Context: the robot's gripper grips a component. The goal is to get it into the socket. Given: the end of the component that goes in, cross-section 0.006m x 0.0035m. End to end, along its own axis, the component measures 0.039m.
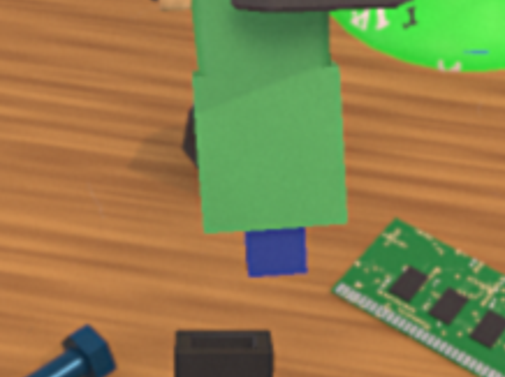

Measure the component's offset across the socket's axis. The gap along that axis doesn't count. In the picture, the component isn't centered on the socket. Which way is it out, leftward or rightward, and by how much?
Rightward, 5.3 mm

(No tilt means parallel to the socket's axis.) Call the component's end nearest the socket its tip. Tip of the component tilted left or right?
Right

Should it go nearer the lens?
Yes
